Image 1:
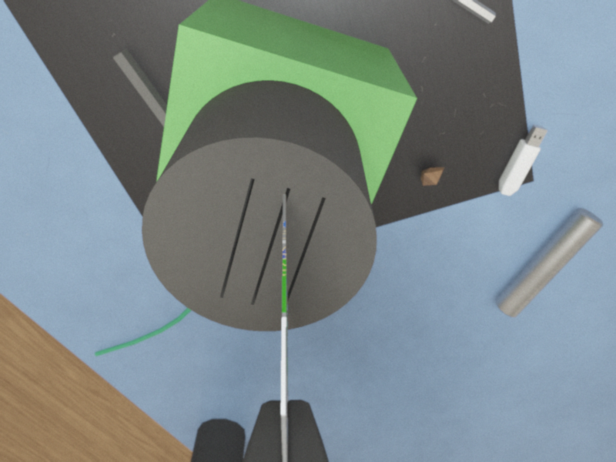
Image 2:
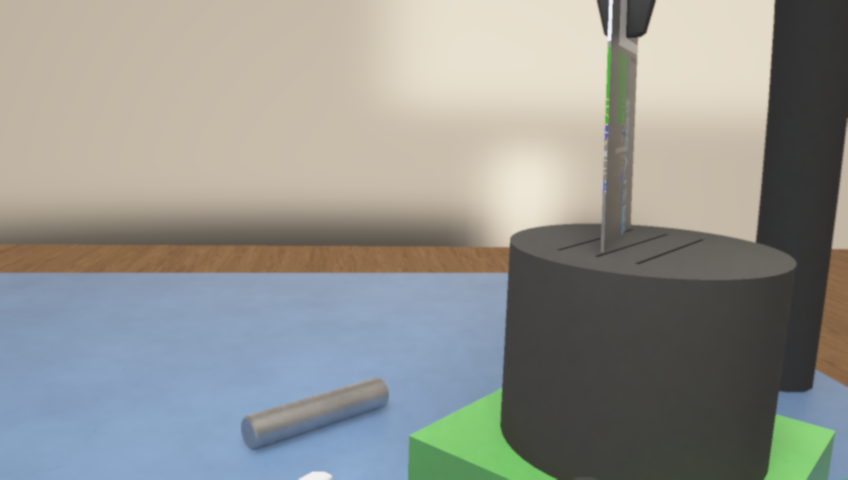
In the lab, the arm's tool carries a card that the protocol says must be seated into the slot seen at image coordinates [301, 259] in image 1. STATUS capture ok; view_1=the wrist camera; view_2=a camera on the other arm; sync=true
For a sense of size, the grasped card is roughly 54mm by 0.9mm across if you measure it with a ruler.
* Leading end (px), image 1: (285, 258)
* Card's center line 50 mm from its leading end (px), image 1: (285, 364)
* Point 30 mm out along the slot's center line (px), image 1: (300, 315)
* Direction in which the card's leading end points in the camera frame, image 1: [-0.04, -0.55, 0.84]
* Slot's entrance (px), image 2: (599, 238)
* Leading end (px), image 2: (617, 237)
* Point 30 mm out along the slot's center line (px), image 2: (606, 147)
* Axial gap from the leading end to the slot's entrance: 1 mm
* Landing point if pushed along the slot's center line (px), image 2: (617, 241)
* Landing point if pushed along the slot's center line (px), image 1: (285, 256)
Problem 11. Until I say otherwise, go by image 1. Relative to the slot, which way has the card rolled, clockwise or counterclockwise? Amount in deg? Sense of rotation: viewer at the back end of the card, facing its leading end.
Counterclockwise, 16 degrees
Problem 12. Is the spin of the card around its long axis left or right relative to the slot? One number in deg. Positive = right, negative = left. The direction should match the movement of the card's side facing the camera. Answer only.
-16
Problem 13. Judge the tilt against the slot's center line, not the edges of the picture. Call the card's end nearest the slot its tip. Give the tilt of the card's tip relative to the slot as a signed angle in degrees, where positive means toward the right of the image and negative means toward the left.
-3°
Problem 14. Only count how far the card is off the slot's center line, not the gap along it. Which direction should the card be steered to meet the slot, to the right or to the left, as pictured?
It should be steered to the right.
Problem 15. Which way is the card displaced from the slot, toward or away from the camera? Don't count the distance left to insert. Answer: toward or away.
toward
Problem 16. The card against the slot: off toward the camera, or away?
toward the camera
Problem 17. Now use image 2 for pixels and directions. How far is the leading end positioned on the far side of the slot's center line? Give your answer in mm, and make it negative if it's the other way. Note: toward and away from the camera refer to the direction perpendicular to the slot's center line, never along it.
-2
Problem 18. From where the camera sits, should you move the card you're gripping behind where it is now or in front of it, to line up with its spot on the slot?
Behind
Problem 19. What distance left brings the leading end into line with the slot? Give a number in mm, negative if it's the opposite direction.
6
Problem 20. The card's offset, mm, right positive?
6 mm
